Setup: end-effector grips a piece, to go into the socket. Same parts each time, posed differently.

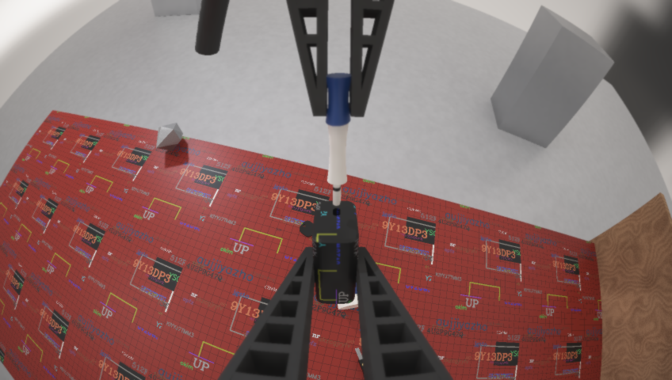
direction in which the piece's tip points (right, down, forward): [-0.01, 0.86, 0.51]

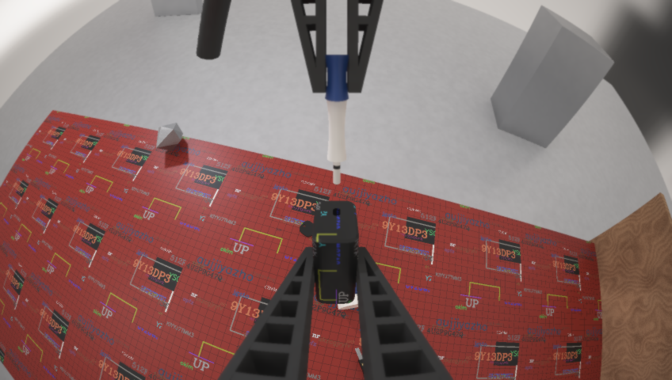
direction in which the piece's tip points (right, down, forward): [0.00, 0.87, 0.48]

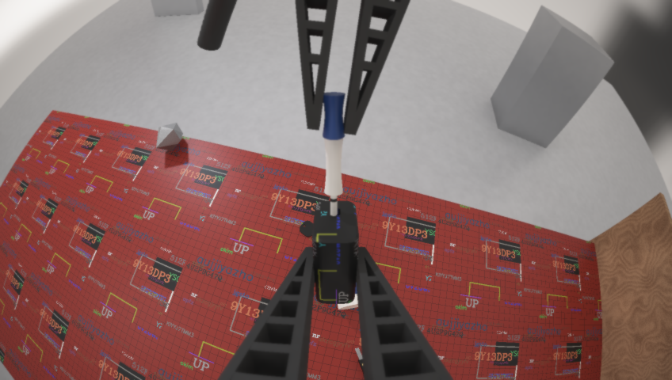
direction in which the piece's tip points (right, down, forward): [0.00, 0.90, 0.43]

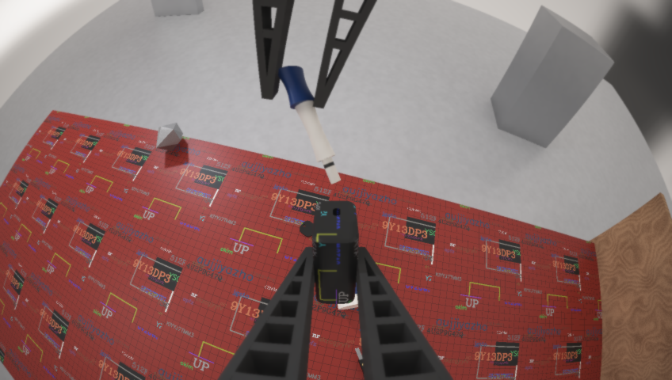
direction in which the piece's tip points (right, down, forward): [0.38, 0.92, 0.09]

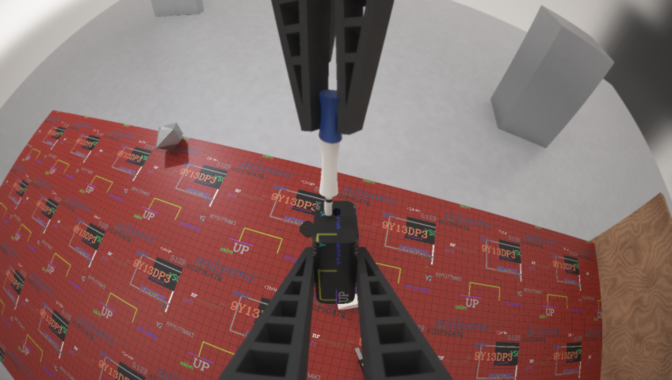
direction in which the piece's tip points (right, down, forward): [-0.04, 0.86, 0.51]

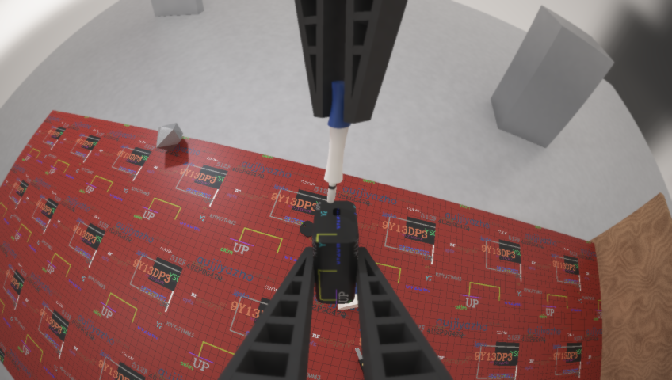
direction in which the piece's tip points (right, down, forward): [-0.10, 0.88, 0.47]

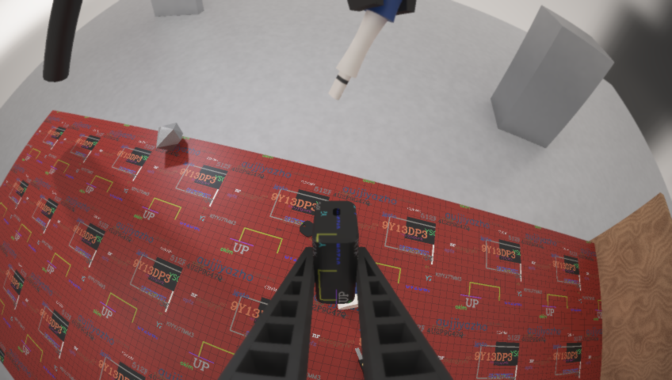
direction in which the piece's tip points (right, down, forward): [-0.44, 0.74, 0.51]

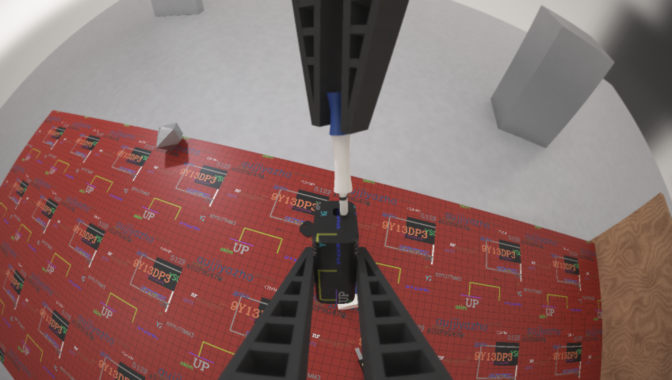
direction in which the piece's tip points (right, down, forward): [0.05, 0.94, 0.33]
